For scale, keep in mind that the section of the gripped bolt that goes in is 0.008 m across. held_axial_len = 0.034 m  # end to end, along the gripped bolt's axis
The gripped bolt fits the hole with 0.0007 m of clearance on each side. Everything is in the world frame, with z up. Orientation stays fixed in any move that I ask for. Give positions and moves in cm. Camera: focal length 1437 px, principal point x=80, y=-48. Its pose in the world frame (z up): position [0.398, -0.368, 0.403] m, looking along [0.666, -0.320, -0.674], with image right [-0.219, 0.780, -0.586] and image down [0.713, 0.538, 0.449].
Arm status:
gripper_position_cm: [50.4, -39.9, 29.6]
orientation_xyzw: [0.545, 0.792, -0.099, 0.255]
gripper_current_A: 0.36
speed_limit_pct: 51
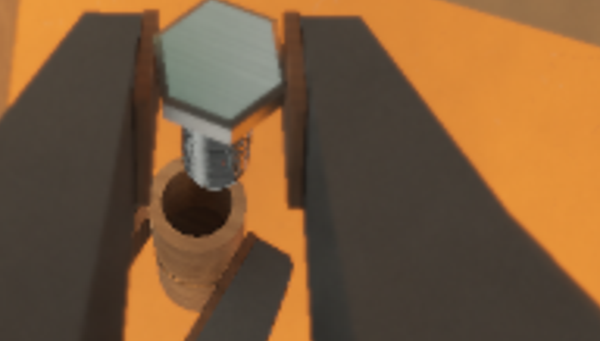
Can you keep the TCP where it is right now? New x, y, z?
[50.4, -39.9, 29.6]
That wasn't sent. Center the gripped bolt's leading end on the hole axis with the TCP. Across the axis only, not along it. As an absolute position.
[50.5, -40.1, 29.7]
